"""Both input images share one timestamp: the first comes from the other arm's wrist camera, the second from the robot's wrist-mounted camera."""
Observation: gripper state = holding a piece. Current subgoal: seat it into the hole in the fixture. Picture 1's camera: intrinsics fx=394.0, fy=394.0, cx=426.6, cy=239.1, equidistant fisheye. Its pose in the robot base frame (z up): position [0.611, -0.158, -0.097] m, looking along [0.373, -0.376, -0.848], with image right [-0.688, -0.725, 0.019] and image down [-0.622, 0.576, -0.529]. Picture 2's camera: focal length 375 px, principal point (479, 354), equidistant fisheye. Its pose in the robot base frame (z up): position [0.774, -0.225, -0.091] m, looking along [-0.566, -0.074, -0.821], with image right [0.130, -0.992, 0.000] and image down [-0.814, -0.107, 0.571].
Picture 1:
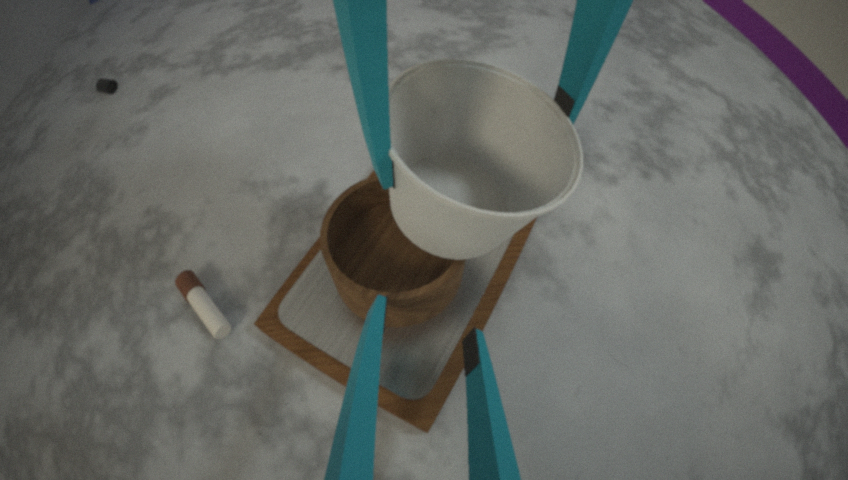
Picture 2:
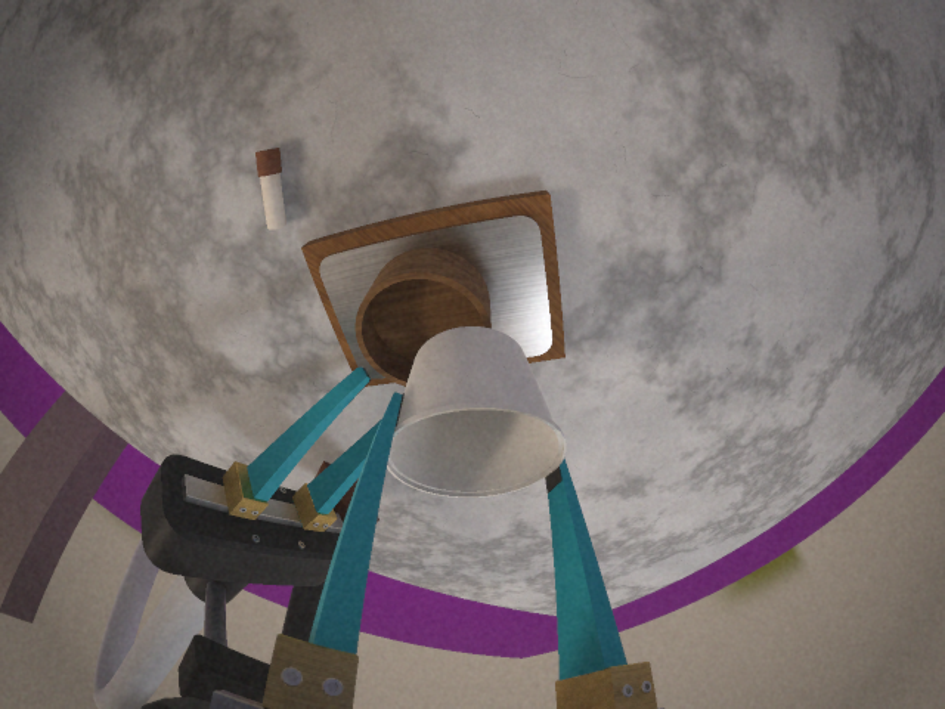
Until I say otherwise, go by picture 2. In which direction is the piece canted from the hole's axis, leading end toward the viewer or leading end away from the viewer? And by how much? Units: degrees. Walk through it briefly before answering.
If it were straight, the piece would be seen about 37° from end-on
It's seen about 47° from end-on
Its rear end leans 47 - 37 = 10° away from the viewer, so its leading end points toward the viewer
So: Toward, 10°
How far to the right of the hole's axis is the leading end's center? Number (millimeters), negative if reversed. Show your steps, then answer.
Leading end at (470, 369), hole at (422, 336)
Gap along the axis ≈ 7.1 mm
Pushed straight in, it lands at (470, 360)
Its miss has a component of 51.1 px to the right
Scale that way ≈ 2.19 px/mm
Offset = 51.1 / 2.19 = 23.3 mm
So: 23.3
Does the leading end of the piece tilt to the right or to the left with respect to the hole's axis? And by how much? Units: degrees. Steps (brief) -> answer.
Leading end at (470, 369)
30 mm back along its center line: (473, 424)
If it were straight, that would be at (468, 415)
The difference has a component of 6.0 px to the right
At about 2.54 px/mm, that's 6.0 / 2.54 = 2.4 mm
Its rear end leans asin(2.4 / 30) = 5° that way, so its leading end points to the left
So: Left, 5°
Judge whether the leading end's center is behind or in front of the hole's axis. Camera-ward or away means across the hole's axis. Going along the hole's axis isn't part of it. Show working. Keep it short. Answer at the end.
Picture 2: leading end at (470, 369), hole at (422, 336)
Picture 1: leading end at (451, 203), hole at (394, 229)
Let g be the gap along the axis, d the offset away from picture 2's camera, and s the offset to the right in picture 2
s ≈ 23.3 mm
In picture 2 it looks 9.1 mm out along the axis: 0.55 g + 0.83 d - 0.11 s = 9.1
In picture 1 it looks 8.8 mm out along the axis: 0.55 g - 0.68 d + 0.48 s = 8.8
Solving: g = 7.2 mm, d = 9.3 mm
So: Behind
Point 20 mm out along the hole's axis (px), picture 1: (391, 200)
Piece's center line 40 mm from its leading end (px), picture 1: (481, 138)
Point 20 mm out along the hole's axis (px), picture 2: (416, 363)
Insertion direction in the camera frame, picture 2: [0.00, -0.57, 0.82]
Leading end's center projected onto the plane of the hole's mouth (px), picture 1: (450, 213)
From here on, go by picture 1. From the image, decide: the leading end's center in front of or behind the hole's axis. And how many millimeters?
Behind, 9.0 mm
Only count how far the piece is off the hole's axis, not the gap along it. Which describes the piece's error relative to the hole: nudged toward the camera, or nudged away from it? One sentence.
It's nudged away from the camera.
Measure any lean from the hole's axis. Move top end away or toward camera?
away
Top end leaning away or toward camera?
toward
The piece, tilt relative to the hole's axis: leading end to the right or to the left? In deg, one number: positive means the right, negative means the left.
-10
